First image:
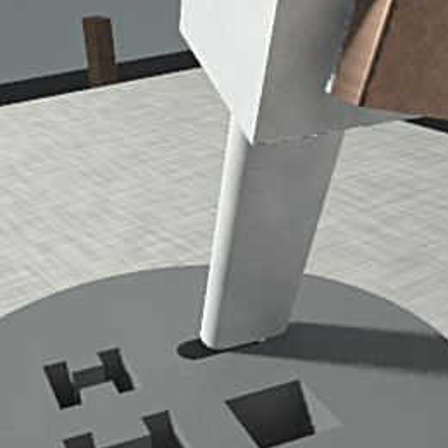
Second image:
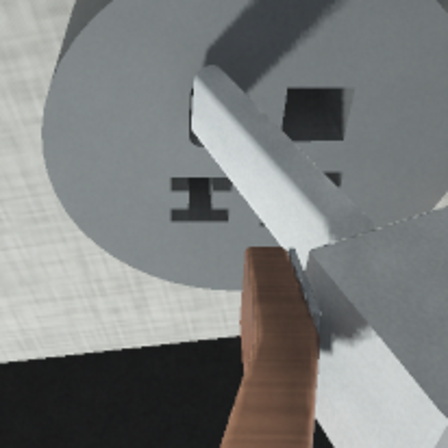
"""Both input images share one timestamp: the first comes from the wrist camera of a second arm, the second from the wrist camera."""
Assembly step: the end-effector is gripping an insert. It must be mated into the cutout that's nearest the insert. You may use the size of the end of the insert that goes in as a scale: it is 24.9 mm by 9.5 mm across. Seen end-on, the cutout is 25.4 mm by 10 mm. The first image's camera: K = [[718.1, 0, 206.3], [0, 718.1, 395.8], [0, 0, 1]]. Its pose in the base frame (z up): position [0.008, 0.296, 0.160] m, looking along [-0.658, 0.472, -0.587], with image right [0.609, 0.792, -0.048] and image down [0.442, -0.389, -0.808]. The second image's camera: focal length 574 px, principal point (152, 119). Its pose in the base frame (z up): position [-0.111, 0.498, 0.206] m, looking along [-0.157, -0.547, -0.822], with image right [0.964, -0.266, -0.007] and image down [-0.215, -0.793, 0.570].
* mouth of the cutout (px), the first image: (221, 342)
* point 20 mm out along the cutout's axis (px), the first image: (218, 275)
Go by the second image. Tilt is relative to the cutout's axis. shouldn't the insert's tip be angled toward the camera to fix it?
no
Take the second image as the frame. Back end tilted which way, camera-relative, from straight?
Away from the camera.
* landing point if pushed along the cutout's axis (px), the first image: (244, 335)
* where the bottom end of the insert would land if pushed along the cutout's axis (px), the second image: (205, 96)
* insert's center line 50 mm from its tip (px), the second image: (296, 205)
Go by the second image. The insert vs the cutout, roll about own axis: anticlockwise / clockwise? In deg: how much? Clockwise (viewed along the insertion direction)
clockwise, 1°
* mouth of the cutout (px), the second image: (205, 115)
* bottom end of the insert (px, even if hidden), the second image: (205, 99)
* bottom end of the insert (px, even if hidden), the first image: (244, 330)
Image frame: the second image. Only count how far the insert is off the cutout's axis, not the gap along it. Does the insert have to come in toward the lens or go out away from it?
out
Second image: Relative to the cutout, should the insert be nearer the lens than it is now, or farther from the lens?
Farther
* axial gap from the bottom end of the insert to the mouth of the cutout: 2 mm
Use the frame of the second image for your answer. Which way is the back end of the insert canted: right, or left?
It's canted right.
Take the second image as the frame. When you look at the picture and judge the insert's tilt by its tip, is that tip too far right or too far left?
The tip is too far left.
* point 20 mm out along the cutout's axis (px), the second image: (210, 154)
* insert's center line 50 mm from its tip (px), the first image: (276, 183)
